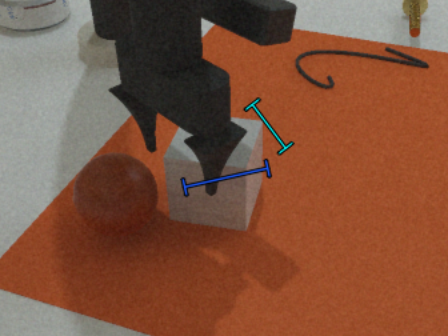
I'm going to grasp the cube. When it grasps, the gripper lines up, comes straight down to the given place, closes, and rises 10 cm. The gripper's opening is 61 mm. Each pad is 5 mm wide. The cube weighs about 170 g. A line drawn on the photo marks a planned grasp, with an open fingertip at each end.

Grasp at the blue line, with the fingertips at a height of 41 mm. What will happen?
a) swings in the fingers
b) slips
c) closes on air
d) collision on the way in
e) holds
b
